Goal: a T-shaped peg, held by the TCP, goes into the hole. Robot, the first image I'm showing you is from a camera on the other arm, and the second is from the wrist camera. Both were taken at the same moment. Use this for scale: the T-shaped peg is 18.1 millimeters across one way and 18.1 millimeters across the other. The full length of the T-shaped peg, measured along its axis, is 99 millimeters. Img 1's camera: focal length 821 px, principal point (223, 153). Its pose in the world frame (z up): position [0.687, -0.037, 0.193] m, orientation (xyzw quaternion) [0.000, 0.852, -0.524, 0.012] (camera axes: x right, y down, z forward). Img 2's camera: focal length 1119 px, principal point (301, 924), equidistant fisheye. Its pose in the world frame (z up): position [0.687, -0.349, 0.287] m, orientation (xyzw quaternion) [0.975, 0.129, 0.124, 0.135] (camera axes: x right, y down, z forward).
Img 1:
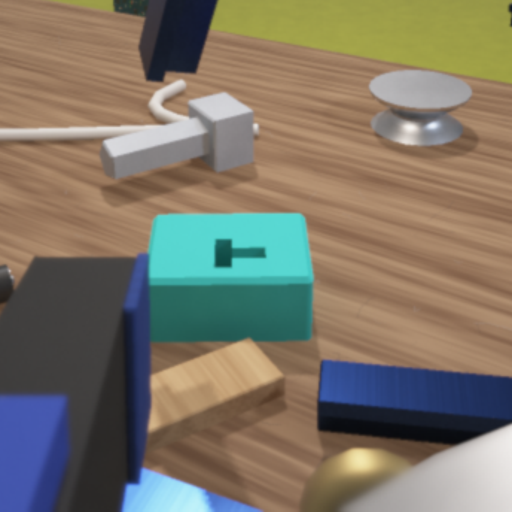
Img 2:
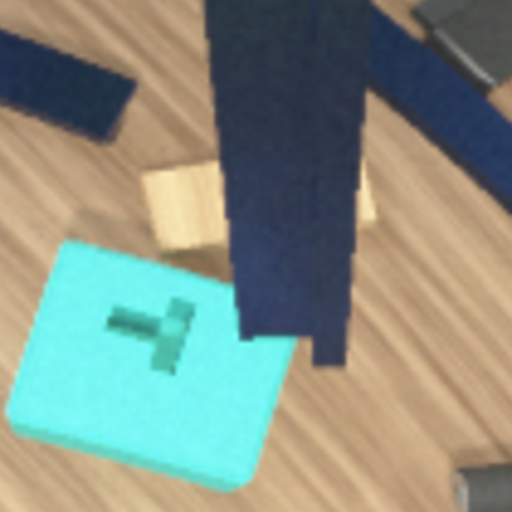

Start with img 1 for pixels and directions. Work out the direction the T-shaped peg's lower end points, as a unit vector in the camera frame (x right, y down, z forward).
[-0.26, 0.73, 0.64]
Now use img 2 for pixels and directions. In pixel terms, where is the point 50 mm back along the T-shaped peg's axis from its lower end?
(288, 144)
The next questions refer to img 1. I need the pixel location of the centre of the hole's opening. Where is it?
(240, 252)
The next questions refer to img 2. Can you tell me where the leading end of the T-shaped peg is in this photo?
(292, 326)
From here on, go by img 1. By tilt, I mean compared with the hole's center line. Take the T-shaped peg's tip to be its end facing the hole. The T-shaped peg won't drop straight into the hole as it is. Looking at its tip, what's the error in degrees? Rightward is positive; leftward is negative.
-16°
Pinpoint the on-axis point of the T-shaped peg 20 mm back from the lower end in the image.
(181, 17)
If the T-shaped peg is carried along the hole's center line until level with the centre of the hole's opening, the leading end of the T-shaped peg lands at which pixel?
(177, 240)
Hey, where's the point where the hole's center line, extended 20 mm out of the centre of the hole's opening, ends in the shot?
(239, 204)
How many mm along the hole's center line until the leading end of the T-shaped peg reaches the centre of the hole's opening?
68.2 mm
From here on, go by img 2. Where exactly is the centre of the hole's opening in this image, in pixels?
(147, 328)
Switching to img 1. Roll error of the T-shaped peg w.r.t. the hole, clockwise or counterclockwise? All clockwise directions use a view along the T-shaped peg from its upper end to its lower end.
Counterclockwise
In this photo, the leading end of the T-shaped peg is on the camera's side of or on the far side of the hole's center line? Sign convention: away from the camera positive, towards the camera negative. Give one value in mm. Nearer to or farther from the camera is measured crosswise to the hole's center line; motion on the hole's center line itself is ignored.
+9.6
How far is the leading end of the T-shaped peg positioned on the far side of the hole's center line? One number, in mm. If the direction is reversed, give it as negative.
+9.6
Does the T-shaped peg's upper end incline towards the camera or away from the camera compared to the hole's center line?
Towards
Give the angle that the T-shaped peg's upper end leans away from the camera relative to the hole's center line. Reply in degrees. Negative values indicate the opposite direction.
-15
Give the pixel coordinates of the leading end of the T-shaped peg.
(168, 67)
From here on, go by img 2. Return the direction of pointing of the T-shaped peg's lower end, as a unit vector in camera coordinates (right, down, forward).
[0.00, 0.01, 1.00]
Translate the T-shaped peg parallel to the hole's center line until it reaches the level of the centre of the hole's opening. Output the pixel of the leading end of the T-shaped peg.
(233, 390)
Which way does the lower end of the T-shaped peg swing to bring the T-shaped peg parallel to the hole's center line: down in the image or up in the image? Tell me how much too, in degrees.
Up, 18°
